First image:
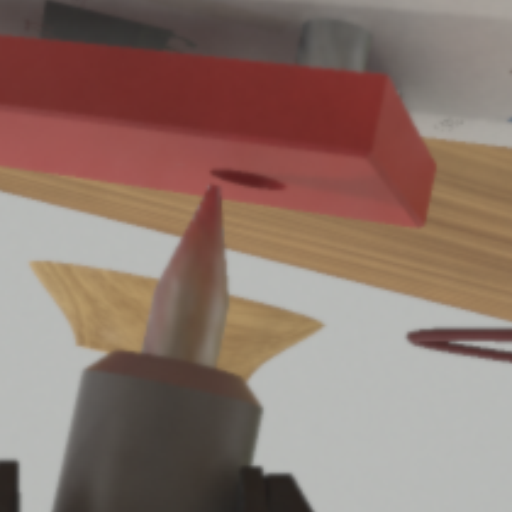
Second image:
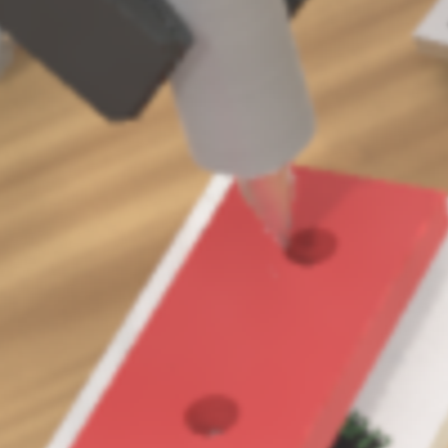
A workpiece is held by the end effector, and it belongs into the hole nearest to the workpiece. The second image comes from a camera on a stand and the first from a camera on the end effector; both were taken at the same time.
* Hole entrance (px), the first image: [248, 179]
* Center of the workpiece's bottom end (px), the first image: [215, 186]
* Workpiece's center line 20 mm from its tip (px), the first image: [162, 436]
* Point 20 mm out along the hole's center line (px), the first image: [196, 425]
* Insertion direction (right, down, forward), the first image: [0.21, -0.98, 0.06]
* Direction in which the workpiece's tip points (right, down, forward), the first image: [0.21, -0.97, 0.12]
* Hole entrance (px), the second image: [310, 246]
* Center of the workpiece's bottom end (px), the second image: [284, 246]
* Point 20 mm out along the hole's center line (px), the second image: [278, 112]
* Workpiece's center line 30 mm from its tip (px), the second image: [224, 35]
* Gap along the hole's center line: 1.3 mm
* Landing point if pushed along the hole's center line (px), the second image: [286, 254]
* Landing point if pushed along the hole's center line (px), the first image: [218, 170]
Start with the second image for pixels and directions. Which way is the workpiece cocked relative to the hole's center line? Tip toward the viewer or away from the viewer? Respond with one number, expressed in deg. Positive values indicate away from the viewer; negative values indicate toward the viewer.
-3
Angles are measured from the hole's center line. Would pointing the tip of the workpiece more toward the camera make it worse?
Yes
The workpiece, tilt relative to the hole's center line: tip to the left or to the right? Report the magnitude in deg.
Right, 2°
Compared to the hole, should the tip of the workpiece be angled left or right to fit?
Left.
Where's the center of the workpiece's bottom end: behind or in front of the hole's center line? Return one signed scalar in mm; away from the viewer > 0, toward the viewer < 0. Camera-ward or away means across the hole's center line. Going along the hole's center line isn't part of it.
-0.4
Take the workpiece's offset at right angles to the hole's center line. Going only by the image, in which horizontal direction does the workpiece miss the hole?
Leftward
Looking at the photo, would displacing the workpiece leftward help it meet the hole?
No
